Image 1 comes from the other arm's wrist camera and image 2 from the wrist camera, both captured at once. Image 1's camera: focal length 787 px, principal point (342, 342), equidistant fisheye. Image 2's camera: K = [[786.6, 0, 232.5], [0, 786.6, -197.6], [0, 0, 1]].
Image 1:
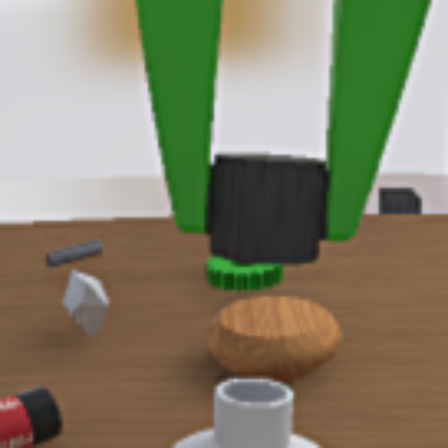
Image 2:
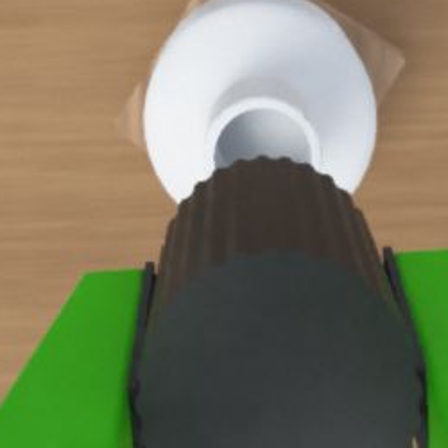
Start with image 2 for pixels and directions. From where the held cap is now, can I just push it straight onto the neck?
Yes. It's lined up and straight, so guide it straight on.
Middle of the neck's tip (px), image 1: (254, 391)
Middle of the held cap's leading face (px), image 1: (263, 254)
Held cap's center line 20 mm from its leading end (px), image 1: (269, 172)
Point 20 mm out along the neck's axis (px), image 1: (259, 316)
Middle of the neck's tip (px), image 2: (262, 158)
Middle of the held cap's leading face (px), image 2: (268, 267)
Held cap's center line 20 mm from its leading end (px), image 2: (276, 371)
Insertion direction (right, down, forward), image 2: [0.01, 0.08, 1.00]
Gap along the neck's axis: 35.7 mm
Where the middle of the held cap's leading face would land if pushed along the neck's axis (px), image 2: (261, 158)
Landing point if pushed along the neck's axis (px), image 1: (254, 391)
